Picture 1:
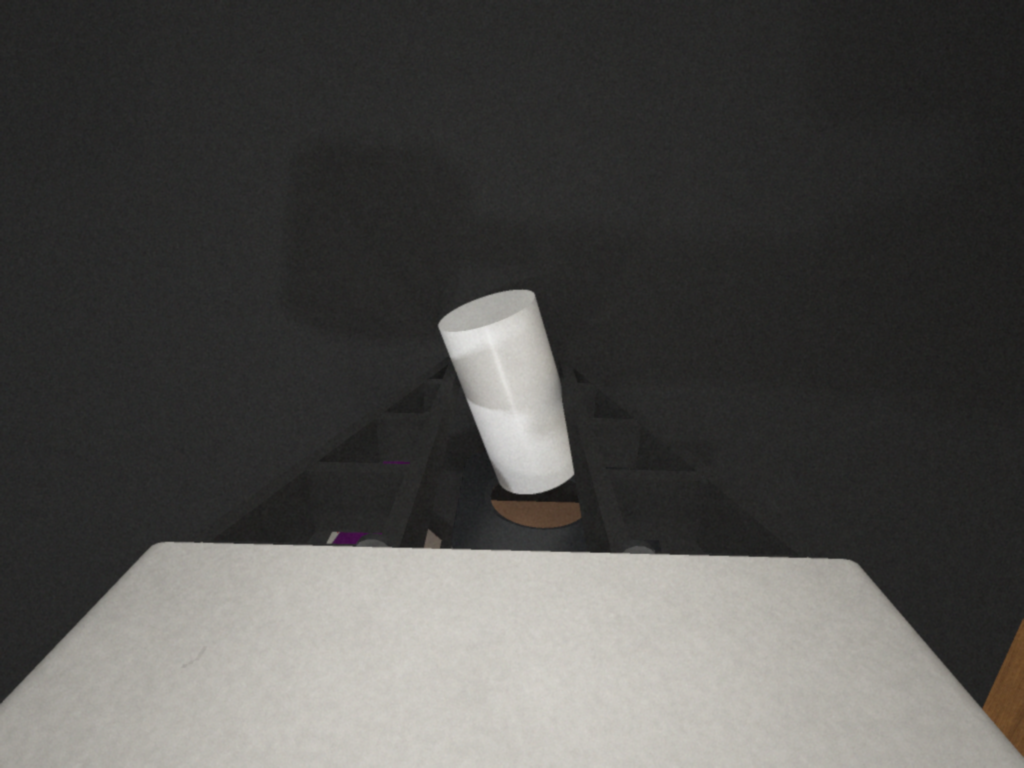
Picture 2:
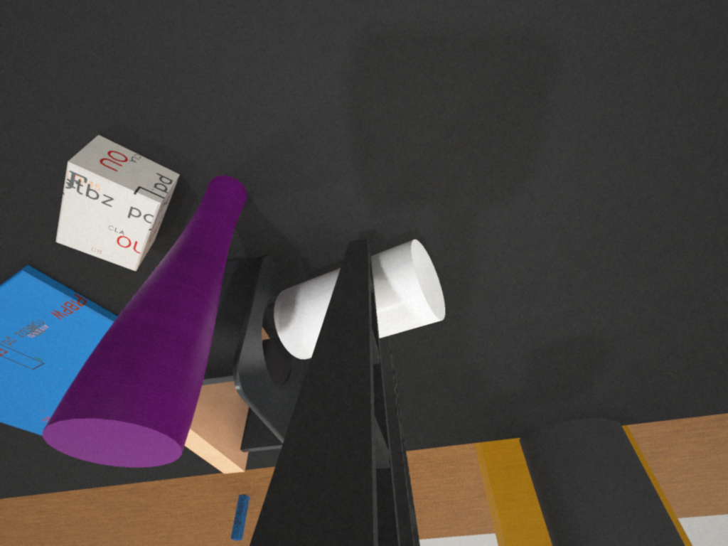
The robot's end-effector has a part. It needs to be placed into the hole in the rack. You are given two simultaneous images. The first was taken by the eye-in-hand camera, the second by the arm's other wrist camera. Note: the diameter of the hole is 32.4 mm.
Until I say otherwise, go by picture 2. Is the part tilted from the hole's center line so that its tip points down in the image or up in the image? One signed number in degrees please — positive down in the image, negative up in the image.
+8
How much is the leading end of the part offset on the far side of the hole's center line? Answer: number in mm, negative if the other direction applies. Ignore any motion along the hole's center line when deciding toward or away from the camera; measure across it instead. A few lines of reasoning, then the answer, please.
Picture 2: tip at [298, 323], hole at [281, 342]
Picture 1: tip at [539, 464], hole at [540, 494]
Let g be the gap along the axis, d the offset away from picture 2's camera, and s the offset downward in picture 2
s ≈ -6.5 mm
In picture 2 it looks 7.6 mm out along the axis: 0.94 g + 0.35 d + 0.01 s = 7.6
In picture 1 it looks -0.9 mm across the axis (right is positive): 0.73 d + 0.68 s = -0.9
Solving: g = 6.4 mm, d = 4.8 mm
=> +4.8
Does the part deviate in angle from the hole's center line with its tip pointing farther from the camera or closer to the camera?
Farther
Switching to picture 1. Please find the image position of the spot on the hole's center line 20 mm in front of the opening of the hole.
[543, 440]
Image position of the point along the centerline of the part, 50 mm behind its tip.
[493, 330]
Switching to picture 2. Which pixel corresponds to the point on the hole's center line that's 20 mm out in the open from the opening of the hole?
[330, 335]
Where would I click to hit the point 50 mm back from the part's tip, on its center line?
[411, 285]
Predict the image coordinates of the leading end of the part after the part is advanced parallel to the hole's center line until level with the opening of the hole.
[283, 325]
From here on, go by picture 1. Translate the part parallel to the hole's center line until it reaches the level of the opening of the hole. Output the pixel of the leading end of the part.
[538, 481]
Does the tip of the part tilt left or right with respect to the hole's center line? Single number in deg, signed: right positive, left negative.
+18
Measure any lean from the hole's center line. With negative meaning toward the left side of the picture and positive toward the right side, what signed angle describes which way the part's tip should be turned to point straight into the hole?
-18°
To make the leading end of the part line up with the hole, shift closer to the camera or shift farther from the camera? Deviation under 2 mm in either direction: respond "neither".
Closer
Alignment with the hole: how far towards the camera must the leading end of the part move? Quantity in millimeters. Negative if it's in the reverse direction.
+8.0
